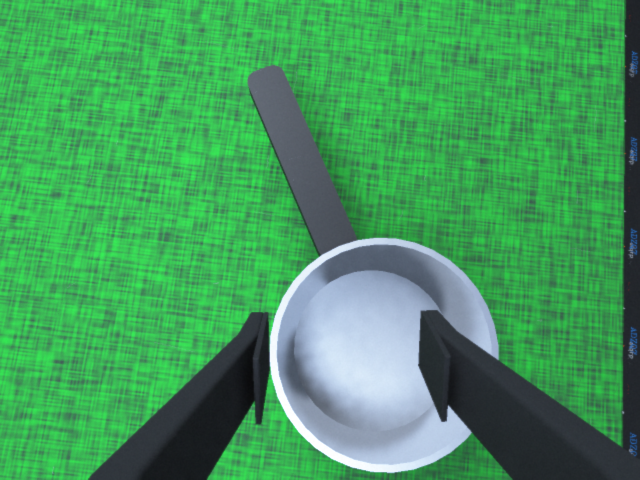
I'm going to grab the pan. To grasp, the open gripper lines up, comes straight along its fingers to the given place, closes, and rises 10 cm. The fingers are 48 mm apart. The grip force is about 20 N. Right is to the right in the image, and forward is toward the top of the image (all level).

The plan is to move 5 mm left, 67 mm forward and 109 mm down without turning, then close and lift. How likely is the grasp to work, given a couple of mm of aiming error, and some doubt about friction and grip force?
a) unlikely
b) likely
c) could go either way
c

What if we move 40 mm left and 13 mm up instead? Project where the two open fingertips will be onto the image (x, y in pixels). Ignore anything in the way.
(130, 340) and (293, 338)

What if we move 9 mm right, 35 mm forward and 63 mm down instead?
(302, 260) and (408, 259)
